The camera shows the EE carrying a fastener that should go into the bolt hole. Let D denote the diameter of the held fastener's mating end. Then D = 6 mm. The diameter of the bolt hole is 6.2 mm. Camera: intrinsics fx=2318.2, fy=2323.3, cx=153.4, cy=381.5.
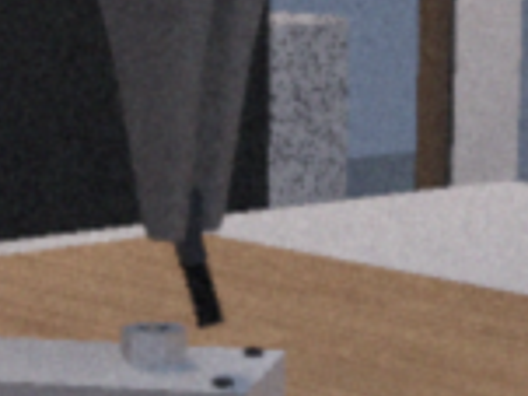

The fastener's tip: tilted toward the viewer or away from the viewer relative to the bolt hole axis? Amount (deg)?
Toward, 6°
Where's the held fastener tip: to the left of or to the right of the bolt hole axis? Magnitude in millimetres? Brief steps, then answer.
Tip at (211, 325), bolt hole at (154, 327)
Gap along the axis ≈ 1.9 mm
Pushed straight in, it lands at (211, 335)
Its miss has a component of 57.2 px to the right
Scale that way ≈ 5.19 px/mm
Offset = 57.2 / 5.19 = 11.0 mm
So: Right, 11.0 mm
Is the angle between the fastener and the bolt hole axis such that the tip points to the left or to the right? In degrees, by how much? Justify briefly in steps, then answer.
Tip at (211, 325)
10 mm back along its center line: (197, 274)
If it were straight, that would be at (211, 273)
The difference has a component of 14.1 px to the left
At about 5.26 px/mm, that's 14.1 / 5.26 = 2.7 mm
Its top leans asin(2.7 / 10) = 16° that way, so its tip points to the right
So: Right, 16°
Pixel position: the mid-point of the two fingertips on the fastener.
(184, 235)
